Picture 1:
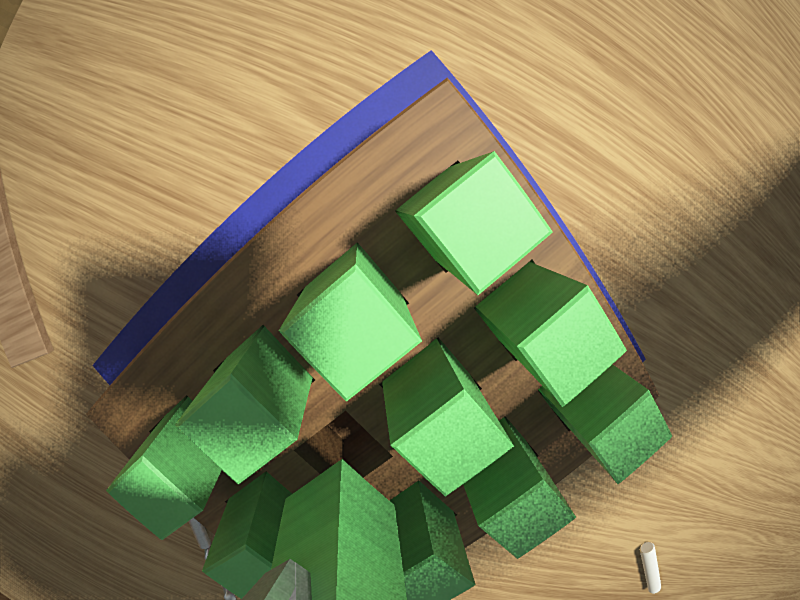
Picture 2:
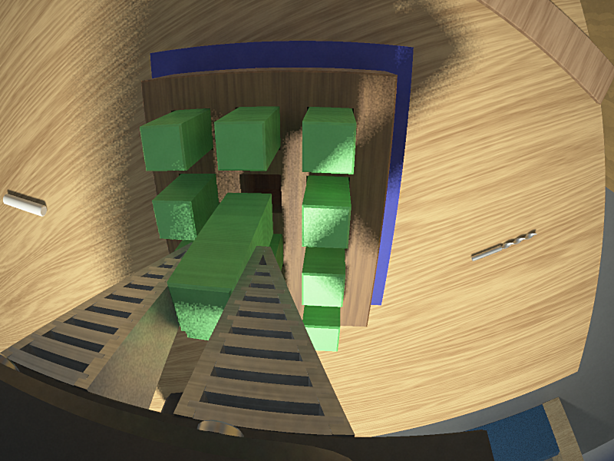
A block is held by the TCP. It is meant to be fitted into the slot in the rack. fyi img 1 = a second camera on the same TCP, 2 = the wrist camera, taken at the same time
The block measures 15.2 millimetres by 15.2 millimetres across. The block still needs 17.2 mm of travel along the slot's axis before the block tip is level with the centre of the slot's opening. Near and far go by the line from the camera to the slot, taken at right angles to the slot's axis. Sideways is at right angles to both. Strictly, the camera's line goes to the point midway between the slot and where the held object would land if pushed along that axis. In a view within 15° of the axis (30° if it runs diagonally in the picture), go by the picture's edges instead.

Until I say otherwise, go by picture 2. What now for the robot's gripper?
It's lined up and straight, so push it straight in.
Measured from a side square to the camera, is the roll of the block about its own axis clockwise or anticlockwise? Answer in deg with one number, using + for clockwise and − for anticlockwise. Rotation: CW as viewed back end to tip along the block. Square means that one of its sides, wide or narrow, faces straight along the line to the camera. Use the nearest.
-27.4
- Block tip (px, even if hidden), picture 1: (340, 501)
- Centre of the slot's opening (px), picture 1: (343, 454)
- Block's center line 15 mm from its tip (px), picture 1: (338, 554)
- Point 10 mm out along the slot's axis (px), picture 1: (342, 479)
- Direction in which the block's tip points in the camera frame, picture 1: [-0.09, -0.22, 0.97]
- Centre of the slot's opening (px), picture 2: (260, 193)
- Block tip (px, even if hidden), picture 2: (251, 212)
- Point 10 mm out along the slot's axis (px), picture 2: (255, 204)
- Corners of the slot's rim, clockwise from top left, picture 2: (239, 173), (281, 174), (282, 213), (242, 211)
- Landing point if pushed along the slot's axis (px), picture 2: (260, 192)
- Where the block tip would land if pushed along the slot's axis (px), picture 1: (342, 454)
